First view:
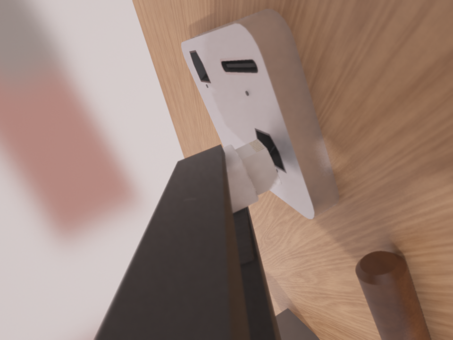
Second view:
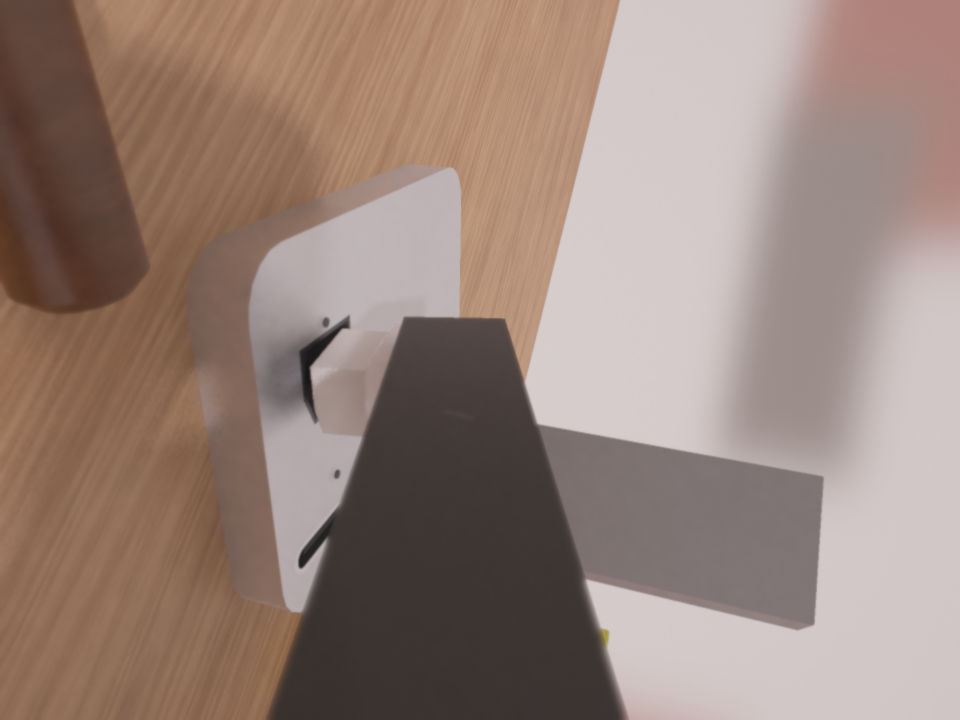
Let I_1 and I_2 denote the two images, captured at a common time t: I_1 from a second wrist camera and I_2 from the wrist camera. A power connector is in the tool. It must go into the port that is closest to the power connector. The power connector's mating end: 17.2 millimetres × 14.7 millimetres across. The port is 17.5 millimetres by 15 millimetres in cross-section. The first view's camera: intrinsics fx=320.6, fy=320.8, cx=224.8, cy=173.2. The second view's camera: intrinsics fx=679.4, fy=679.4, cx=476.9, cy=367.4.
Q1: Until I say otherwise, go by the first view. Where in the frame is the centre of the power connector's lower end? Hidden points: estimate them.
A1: (268,159)

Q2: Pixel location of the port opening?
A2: (268,149)

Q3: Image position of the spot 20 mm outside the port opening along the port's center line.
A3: (225,172)

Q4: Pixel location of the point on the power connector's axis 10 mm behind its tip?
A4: (245,170)

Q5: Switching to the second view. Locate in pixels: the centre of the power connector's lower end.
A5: (329,382)

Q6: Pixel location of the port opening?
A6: (328,371)

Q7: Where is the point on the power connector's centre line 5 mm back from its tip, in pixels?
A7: (356,384)

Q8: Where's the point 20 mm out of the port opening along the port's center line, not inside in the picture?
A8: (424,387)

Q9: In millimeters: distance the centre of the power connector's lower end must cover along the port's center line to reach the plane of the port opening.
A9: 3.7 mm

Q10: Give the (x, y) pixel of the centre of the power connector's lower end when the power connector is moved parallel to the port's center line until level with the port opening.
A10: (312,379)

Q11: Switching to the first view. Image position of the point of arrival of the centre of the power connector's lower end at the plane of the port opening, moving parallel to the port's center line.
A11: (276,155)

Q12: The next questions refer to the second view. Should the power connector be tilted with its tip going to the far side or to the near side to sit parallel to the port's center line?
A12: far side

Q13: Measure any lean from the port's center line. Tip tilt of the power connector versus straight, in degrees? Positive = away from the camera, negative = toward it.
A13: -8.4°

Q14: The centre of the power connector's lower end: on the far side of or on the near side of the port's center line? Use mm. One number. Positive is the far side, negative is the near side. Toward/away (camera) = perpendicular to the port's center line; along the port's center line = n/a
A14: -5.8

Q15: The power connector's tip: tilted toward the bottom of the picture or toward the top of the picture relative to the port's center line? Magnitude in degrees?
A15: 5.7 degrees down

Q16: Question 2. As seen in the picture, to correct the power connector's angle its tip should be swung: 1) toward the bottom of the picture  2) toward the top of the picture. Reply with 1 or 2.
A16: 2

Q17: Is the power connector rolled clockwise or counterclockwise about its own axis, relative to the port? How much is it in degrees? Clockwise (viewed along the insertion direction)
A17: 0.0 degrees

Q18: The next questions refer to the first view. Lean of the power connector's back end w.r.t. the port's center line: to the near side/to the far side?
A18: far side

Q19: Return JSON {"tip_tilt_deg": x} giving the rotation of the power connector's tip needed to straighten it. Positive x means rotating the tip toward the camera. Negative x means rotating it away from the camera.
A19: {"tip_tilt_deg": -9.5}
